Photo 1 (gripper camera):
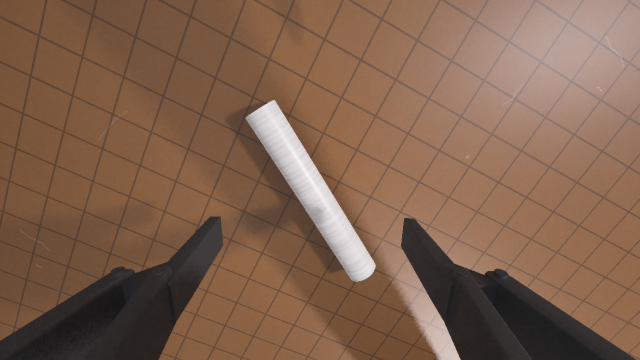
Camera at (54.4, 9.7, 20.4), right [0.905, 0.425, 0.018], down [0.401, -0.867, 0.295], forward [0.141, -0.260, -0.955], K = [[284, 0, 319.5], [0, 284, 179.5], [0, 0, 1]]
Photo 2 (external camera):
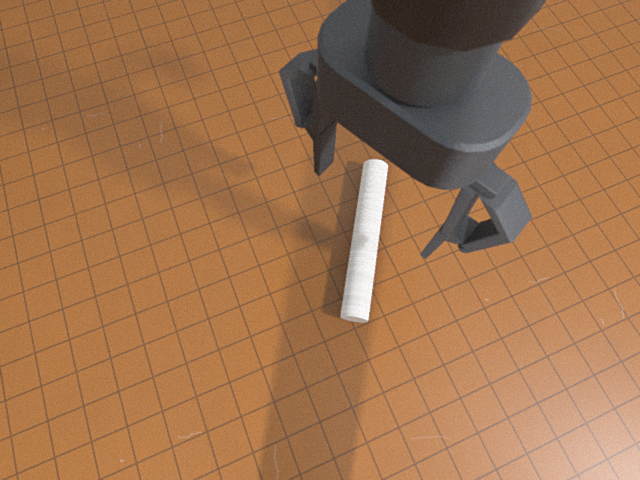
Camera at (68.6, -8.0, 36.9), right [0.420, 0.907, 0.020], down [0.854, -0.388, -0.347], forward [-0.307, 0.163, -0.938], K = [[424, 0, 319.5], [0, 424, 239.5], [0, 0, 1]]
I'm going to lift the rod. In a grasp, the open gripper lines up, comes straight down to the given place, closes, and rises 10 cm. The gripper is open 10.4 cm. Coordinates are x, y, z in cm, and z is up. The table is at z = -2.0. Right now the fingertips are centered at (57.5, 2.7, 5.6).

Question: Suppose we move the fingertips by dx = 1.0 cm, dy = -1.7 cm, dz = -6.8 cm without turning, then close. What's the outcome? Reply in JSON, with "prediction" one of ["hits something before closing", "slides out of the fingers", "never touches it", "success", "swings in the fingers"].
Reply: {"prediction": "success"}

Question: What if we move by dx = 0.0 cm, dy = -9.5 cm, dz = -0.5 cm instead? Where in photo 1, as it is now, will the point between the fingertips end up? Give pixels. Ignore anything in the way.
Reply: (254, 343)
